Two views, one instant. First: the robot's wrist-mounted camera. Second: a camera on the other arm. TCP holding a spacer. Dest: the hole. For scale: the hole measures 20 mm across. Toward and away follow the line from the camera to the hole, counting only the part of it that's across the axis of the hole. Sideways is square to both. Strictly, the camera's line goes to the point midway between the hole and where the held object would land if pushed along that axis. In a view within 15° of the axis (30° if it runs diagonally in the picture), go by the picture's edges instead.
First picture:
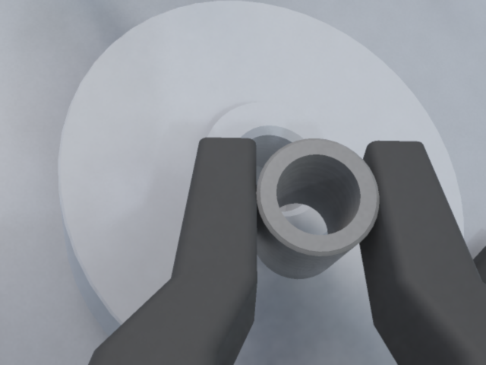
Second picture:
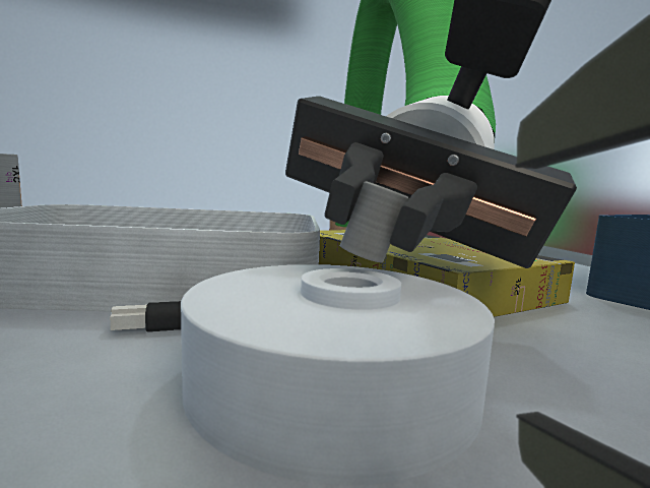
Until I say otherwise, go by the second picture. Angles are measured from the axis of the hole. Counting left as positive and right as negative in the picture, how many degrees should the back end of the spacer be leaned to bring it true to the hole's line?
18°
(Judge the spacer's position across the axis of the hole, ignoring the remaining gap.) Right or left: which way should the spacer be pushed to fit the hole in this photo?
It should be pushed to the left.
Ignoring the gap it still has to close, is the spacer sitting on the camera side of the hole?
No
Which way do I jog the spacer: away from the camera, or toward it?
toward
